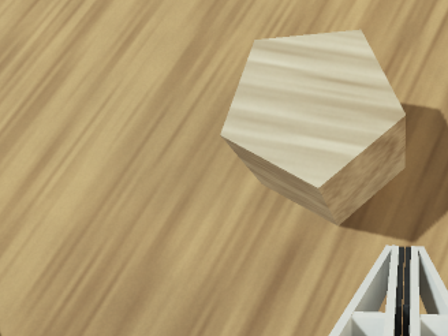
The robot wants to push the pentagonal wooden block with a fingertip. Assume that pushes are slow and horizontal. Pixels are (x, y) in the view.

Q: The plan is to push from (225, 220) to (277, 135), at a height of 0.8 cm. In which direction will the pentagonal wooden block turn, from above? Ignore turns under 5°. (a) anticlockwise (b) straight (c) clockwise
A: c
